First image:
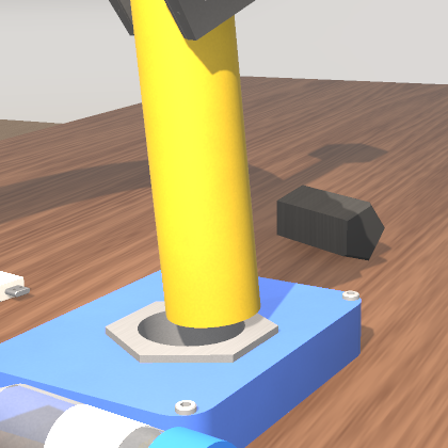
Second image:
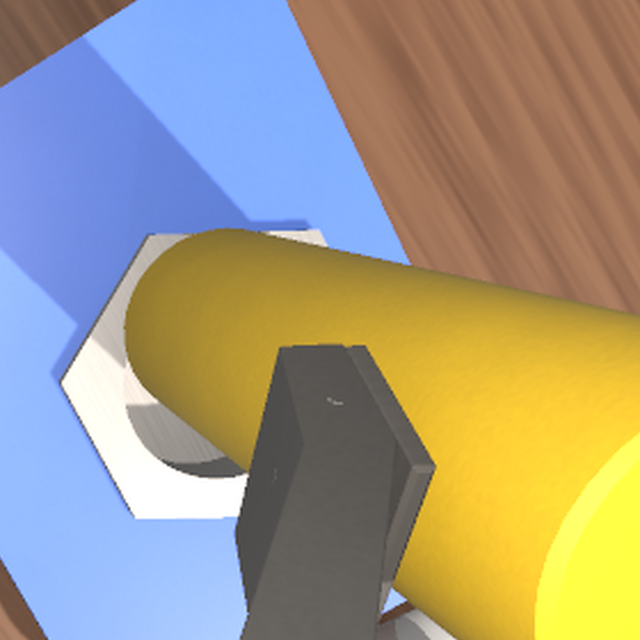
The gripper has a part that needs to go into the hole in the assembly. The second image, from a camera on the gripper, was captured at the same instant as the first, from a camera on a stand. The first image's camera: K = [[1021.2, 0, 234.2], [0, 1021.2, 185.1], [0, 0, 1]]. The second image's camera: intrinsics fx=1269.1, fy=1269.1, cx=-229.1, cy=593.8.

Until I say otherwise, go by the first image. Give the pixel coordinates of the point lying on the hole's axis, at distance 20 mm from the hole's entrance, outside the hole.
(189, 268)

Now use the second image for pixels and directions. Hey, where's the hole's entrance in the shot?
(225, 379)

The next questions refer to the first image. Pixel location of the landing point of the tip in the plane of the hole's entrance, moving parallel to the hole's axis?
(213, 318)

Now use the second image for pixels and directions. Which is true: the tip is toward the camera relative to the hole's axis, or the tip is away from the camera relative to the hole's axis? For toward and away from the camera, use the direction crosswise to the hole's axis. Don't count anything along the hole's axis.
toward

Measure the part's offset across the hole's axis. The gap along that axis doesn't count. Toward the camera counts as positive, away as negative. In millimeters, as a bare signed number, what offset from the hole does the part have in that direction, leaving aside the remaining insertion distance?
5

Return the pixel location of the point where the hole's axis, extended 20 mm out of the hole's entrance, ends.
(265, 392)

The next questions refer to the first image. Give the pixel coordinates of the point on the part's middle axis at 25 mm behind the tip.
(206, 239)

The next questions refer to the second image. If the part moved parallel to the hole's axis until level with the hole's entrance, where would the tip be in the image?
(212, 323)

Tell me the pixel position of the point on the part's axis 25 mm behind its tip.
(264, 346)

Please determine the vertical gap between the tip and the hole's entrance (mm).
3

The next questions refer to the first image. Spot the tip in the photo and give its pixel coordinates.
(213, 310)

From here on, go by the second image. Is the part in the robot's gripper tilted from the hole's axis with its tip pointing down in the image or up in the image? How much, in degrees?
4° up

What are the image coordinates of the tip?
(218, 324)

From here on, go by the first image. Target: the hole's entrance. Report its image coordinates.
(191, 326)
